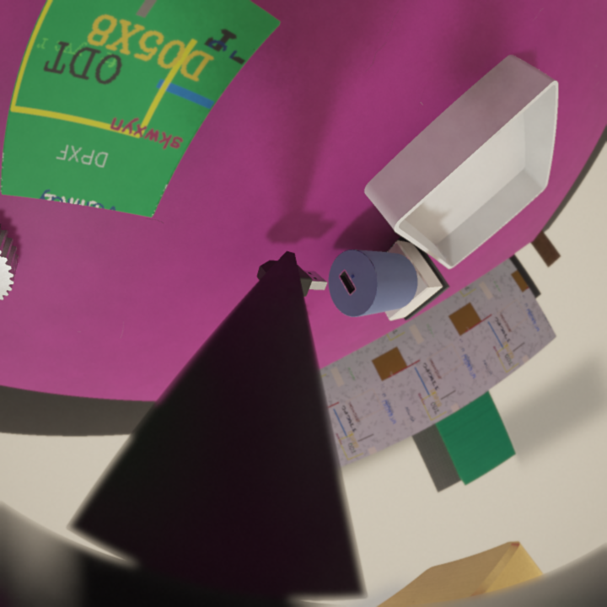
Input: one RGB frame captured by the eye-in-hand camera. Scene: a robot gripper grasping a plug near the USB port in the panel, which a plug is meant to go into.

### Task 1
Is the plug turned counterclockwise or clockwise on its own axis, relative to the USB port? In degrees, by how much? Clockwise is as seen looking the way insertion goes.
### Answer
Counterclockwise, 23.1°

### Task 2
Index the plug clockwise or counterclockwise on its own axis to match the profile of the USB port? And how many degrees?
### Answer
Clockwise, 23.1°

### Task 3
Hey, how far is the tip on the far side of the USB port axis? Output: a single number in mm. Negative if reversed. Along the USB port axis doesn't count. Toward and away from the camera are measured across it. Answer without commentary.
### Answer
3.7

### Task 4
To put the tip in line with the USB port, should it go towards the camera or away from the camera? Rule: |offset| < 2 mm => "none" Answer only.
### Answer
Towards

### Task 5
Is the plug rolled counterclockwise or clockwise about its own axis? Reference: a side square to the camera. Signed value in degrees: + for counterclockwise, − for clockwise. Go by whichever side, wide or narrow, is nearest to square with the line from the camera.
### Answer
-26.7

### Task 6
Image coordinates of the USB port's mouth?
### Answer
(347, 282)

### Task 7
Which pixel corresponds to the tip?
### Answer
(319, 280)

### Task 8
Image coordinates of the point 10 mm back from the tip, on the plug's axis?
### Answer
(304, 279)

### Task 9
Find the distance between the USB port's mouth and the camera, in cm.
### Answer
14.8 cm

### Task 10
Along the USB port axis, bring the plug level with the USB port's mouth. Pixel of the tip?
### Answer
(342, 279)
